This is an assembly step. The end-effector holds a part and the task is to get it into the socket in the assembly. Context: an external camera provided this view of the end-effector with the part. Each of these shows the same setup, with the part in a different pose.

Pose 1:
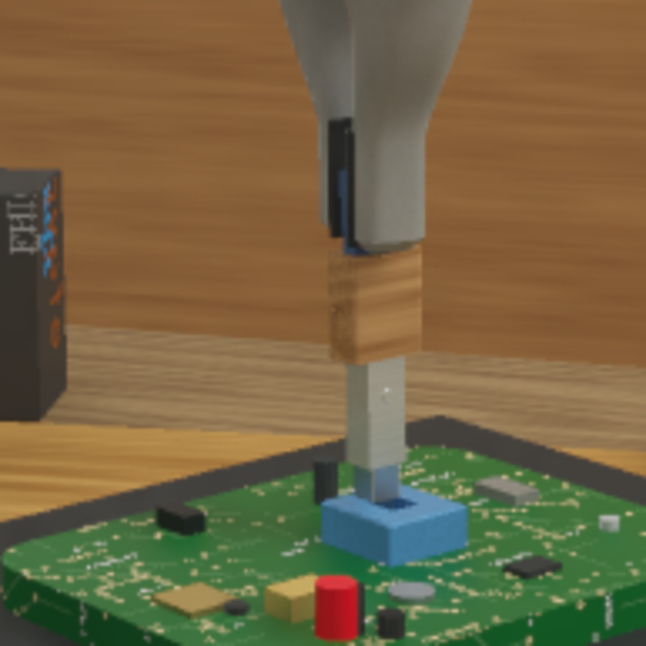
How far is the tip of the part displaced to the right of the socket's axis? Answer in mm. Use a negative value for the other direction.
-3

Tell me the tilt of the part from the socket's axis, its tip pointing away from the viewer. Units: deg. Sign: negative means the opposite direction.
0

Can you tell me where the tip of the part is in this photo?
(376, 496)

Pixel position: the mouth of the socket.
(393, 503)

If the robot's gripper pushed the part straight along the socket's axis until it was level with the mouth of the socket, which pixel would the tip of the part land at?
(376, 497)

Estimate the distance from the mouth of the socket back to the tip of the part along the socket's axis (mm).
0

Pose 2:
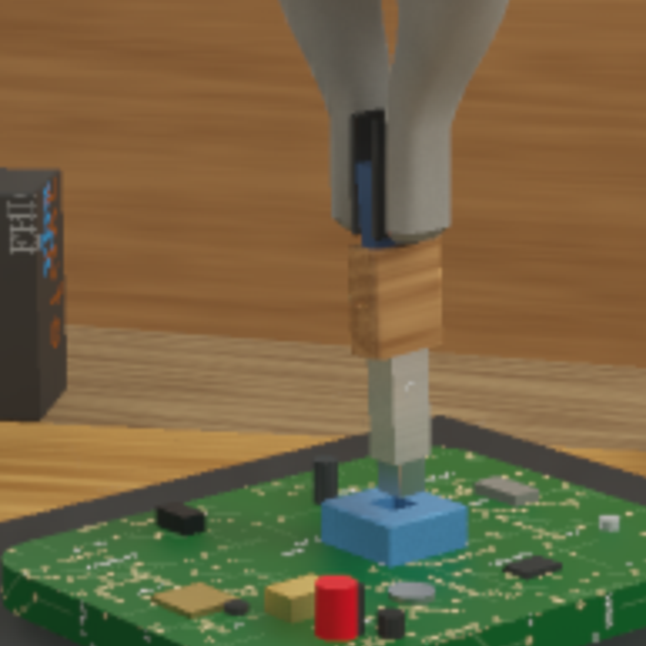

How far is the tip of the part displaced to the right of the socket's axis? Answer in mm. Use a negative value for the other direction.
1

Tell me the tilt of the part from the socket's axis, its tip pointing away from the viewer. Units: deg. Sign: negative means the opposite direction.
1

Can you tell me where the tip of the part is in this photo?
(401, 491)

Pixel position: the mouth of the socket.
(393, 503)

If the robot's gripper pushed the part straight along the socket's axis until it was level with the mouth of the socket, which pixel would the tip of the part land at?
(401, 508)

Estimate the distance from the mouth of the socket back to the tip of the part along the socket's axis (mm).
3
